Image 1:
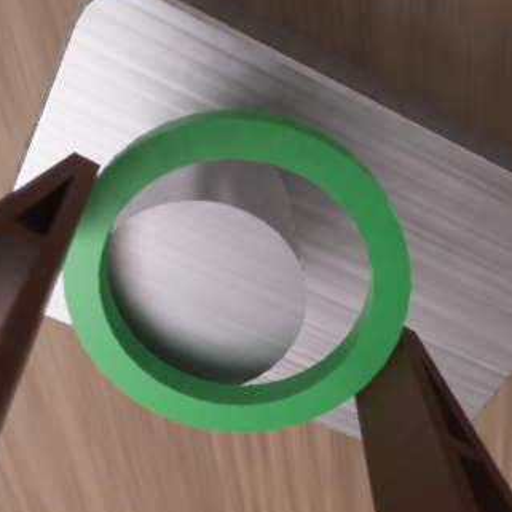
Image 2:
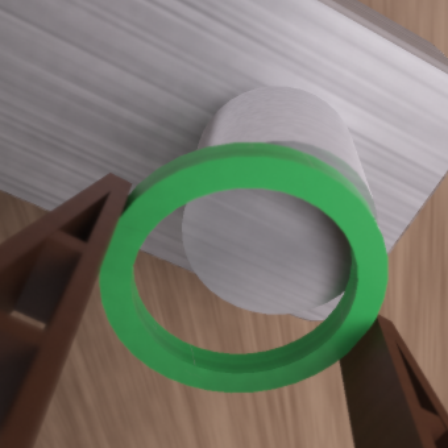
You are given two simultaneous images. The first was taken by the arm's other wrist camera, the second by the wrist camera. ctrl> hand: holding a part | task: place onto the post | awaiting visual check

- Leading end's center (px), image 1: (236, 275)
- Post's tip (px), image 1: (196, 303)
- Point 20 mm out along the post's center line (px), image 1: (190, 411)
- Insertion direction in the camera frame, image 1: [-0.02, -0.51, 0.86]
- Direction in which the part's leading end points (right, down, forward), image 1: [0.06, -0.47, 0.88]
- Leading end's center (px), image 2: (243, 272)
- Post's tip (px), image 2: (279, 234)
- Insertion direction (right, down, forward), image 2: [0.02, -0.56, 0.83]
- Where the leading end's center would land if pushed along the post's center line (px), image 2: (243, 265)
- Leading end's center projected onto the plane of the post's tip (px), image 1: (236, 267)

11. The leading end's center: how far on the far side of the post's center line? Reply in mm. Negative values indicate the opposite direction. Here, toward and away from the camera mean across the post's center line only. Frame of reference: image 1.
-5

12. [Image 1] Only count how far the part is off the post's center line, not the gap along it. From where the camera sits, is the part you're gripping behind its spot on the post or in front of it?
In front

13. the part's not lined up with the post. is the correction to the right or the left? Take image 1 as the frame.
to the left

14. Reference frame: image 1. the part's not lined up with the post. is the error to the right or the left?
to the right

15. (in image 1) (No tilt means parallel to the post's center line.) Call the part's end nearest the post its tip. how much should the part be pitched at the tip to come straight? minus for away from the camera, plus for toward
+3°

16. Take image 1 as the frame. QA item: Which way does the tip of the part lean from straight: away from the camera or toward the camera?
The tip leans 3° away from the camera.

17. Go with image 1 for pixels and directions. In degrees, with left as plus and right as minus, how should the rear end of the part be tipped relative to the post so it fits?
-5°
